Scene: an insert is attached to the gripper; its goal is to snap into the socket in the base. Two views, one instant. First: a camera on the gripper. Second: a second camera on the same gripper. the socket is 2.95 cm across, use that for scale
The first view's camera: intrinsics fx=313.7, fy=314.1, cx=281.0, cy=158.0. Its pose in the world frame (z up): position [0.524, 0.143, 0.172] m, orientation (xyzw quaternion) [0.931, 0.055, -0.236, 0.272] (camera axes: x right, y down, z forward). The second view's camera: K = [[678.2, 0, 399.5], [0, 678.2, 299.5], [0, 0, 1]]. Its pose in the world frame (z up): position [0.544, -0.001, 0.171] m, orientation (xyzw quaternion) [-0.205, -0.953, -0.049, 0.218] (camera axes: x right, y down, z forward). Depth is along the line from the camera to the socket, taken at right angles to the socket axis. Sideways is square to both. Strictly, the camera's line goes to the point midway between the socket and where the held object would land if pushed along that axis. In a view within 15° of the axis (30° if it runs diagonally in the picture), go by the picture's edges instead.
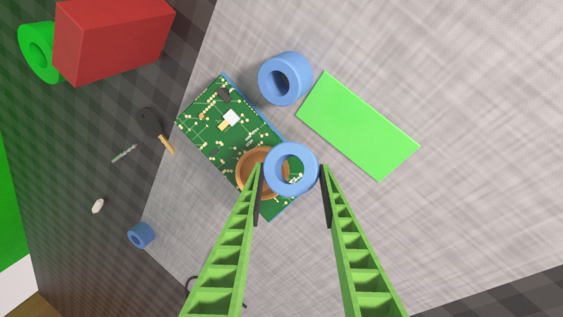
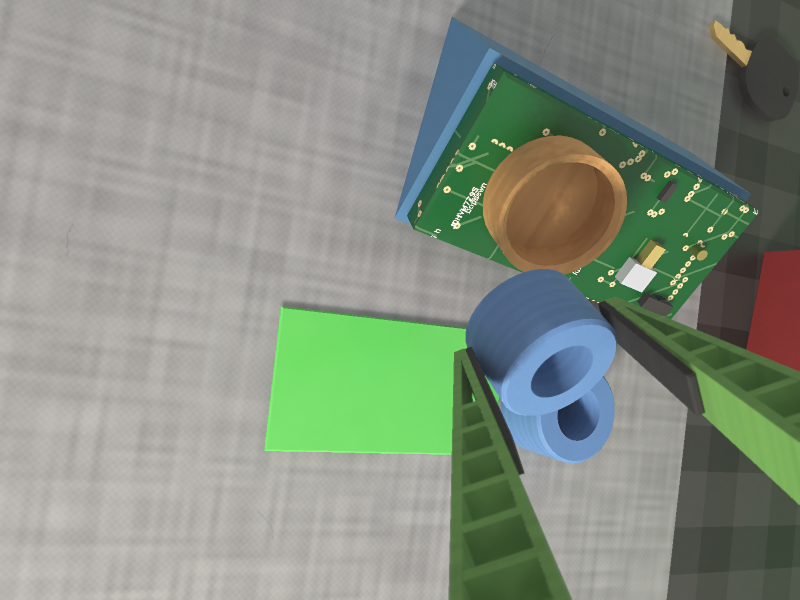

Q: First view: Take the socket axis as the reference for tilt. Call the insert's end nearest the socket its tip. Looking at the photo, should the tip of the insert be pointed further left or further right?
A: It should be pointed further left.
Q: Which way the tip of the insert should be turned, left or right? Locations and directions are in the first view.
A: It should be turned to the left.
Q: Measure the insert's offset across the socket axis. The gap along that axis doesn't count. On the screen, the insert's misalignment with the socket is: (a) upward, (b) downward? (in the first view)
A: (a) upward
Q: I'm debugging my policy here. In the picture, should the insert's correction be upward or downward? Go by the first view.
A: Downward
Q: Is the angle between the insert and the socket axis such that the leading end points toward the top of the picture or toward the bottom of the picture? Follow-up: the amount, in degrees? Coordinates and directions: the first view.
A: down, 10°
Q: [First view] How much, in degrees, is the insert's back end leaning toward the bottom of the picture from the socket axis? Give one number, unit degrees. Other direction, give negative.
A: -10
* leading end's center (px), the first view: (294, 169)
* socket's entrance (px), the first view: (261, 174)
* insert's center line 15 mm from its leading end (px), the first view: (290, 169)
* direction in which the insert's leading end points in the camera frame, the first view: [0.19, 0.05, 0.98]
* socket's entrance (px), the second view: (563, 218)
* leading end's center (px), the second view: (520, 318)
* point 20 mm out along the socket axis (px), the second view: (597, 257)
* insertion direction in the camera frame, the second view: [-0.21, -0.55, 0.81]
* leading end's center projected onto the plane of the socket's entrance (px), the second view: (490, 269)
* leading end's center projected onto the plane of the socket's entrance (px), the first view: (295, 164)
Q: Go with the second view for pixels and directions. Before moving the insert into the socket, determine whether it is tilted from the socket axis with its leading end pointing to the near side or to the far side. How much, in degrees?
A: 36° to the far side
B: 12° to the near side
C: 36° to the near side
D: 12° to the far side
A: B
